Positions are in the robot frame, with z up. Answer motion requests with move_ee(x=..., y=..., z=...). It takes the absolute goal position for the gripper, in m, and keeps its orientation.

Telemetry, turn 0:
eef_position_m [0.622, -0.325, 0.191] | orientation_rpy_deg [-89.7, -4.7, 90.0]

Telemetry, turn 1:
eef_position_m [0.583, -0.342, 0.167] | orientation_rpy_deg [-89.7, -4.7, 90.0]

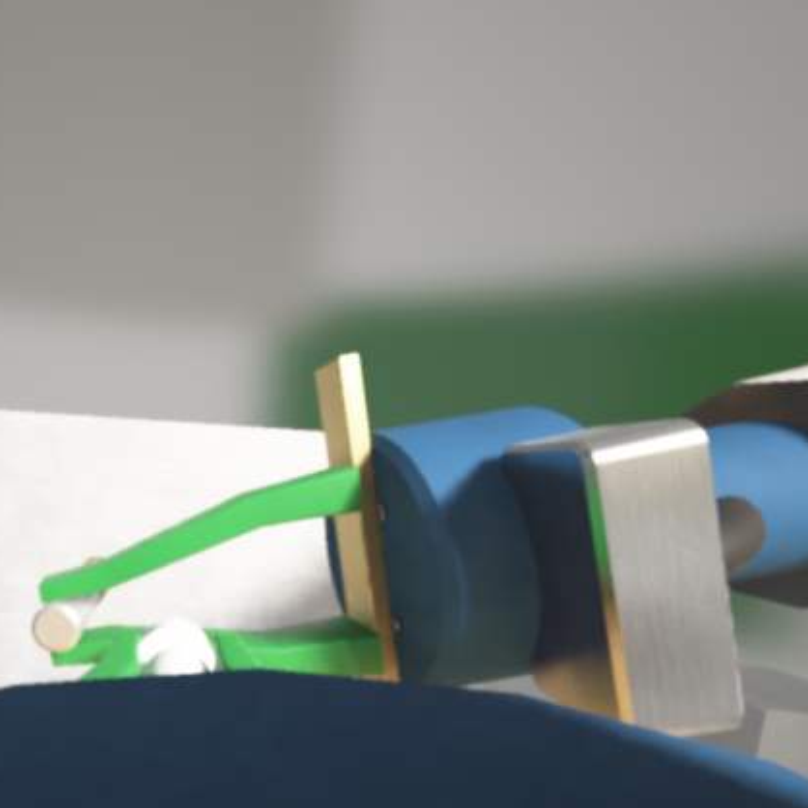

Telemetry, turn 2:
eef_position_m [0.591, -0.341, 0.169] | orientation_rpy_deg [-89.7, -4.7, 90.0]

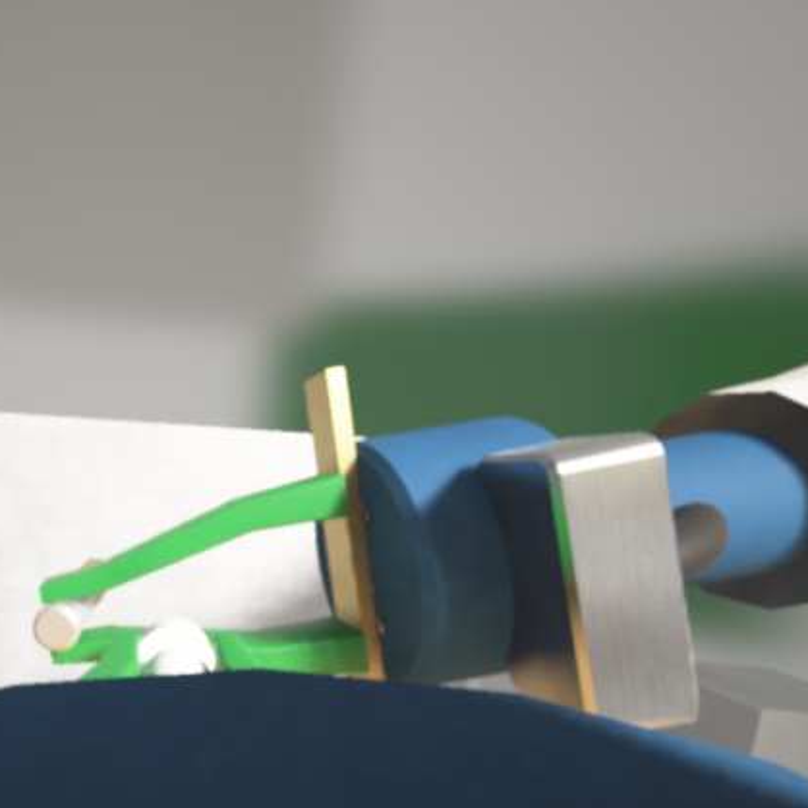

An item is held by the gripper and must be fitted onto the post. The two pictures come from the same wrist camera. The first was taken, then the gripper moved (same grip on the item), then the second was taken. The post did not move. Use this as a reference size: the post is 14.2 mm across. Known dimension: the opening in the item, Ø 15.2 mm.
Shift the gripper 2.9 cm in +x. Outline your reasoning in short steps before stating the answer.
Now at [0.591, -0.341, 0.169]
Move by [0.029, 0.000, 0.000]
x: 0.591 + 0.029 = 0.620
y: -0.341 + 0.000 = -0.341
z: 0.169 + 0.000 = 0.169
=> move_ee(x=0.620, y=-0.341, z=0.169)

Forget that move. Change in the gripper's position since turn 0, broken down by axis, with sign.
[-0.031, -0.016, -0.022]
